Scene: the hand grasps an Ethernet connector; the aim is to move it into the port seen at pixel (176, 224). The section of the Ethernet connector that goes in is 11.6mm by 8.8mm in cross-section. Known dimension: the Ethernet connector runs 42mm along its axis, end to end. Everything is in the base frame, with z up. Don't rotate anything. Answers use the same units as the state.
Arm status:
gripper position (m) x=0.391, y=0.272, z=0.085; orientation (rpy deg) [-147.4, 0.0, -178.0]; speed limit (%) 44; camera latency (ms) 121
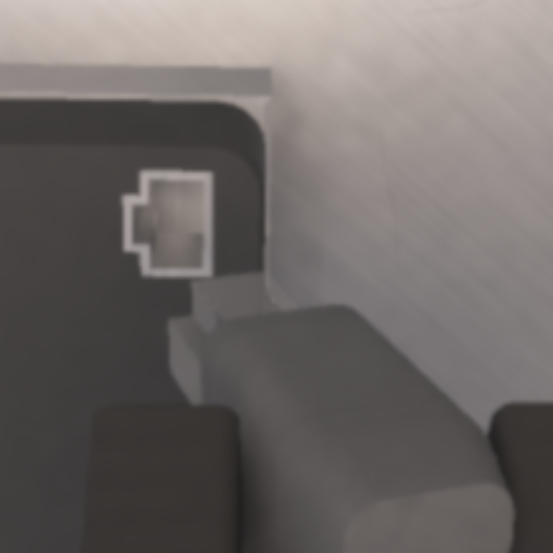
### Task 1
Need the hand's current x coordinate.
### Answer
0.391
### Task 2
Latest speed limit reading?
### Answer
44%
